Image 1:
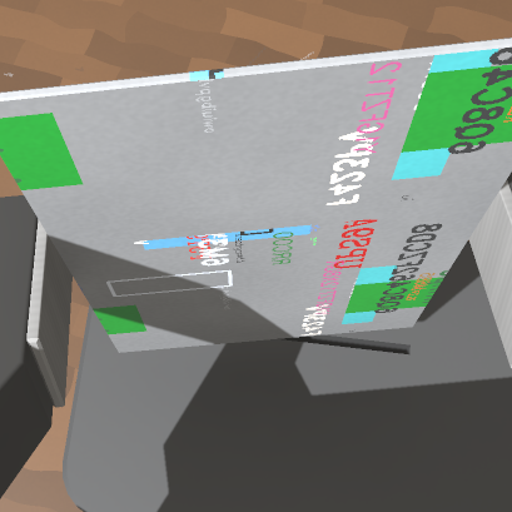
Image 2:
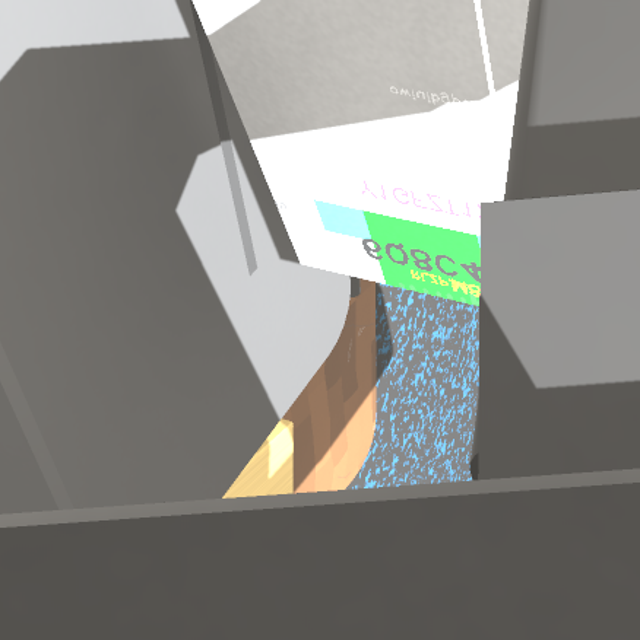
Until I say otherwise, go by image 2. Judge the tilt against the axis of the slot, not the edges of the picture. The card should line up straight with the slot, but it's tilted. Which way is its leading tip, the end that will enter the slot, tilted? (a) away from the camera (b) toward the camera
a
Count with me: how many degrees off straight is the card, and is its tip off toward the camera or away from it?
1.6 degrees, away from the camera.
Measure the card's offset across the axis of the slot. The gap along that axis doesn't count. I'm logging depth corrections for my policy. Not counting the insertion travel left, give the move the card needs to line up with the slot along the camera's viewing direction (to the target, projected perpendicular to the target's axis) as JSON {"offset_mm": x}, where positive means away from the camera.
{"offset_mm": 1.8}
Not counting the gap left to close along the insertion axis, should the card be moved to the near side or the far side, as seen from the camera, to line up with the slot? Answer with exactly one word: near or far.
far
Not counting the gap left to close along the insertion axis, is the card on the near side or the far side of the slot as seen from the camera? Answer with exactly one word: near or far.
near
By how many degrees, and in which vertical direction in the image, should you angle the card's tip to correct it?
1.5° up
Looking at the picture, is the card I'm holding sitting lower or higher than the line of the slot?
lower
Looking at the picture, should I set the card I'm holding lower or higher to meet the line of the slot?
higher
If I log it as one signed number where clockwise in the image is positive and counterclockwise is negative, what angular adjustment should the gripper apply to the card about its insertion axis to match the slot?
11.6°
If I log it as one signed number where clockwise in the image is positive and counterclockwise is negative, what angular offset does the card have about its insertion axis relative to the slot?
-11.6°
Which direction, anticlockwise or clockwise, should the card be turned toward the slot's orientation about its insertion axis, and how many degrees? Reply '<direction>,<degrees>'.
clockwise,11.6
